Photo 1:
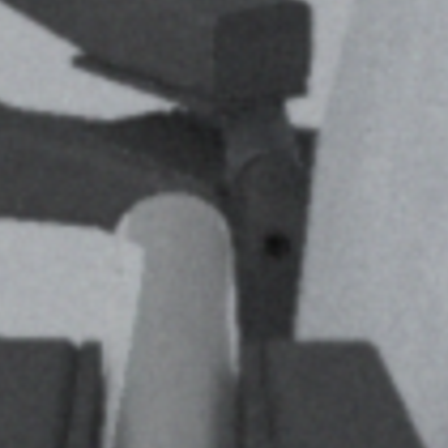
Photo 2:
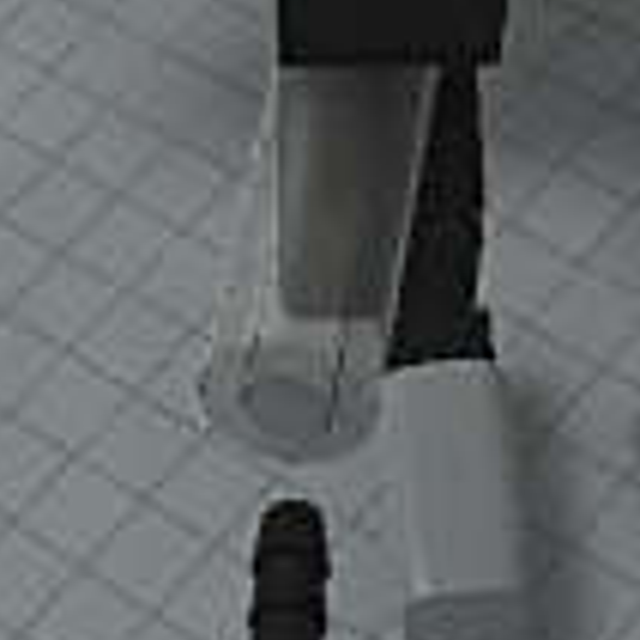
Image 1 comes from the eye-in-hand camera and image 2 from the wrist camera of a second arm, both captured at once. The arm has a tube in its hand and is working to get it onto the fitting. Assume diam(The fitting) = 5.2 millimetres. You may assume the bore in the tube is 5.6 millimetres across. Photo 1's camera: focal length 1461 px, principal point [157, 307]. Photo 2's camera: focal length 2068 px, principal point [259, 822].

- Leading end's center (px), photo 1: [173, 244]
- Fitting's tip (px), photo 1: [276, 245]
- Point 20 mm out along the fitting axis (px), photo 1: [292, 338]
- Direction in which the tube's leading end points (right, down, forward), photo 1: [0.02, -0.52, 0.85]
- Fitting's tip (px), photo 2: [293, 519]
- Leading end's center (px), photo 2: [287, 406]
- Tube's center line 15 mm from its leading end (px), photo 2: [323, 230]
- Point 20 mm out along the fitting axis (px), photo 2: [304, 293]
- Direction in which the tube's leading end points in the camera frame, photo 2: [-0.16, 0.85, -0.49]
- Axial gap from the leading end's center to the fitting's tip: 0.08 cm
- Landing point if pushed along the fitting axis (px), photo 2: [286, 416]
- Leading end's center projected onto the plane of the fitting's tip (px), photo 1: [173, 241]
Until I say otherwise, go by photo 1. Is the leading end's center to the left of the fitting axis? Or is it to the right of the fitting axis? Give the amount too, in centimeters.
0.98 cm left
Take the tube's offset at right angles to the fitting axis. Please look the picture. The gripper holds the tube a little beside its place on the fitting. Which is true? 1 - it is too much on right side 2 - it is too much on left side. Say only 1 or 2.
2
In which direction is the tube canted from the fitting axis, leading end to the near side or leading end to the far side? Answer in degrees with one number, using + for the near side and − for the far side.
7
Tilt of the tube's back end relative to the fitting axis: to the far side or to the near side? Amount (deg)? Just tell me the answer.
7° to the far side
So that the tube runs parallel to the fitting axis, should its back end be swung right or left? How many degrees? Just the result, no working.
1° right
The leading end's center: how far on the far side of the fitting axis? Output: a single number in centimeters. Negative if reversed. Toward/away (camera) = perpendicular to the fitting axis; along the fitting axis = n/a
-0.13
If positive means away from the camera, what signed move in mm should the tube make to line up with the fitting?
+1.3 mm
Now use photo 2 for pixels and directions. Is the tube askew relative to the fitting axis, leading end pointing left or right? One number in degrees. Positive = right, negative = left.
-7
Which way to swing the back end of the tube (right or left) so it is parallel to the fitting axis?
Left
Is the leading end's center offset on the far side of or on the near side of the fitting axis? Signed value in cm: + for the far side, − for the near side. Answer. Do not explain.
-0.99
